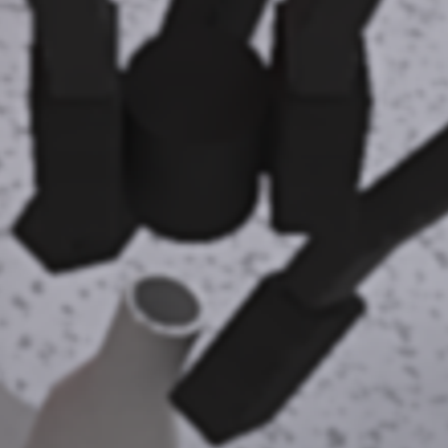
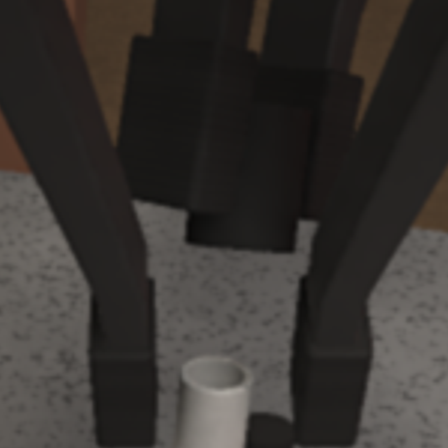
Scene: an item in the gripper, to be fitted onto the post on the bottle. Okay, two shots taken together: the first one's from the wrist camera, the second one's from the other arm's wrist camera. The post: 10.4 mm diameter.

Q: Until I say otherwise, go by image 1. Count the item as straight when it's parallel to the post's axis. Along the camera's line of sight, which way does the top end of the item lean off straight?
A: Toward the camera
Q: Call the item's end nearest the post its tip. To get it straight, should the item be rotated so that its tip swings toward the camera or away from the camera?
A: Toward the camera
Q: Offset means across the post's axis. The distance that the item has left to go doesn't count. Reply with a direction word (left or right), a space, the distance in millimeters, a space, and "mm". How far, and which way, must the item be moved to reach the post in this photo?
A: right 2 mm
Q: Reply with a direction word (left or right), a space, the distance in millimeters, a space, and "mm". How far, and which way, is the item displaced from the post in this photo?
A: left 2 mm
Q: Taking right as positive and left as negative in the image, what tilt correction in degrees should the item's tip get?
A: -11°
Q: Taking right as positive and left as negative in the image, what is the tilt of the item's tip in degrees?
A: 11°
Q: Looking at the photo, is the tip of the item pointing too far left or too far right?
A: It's pointing too far right.
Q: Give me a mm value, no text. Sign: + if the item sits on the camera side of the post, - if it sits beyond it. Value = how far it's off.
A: 1
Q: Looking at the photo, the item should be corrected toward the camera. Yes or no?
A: No
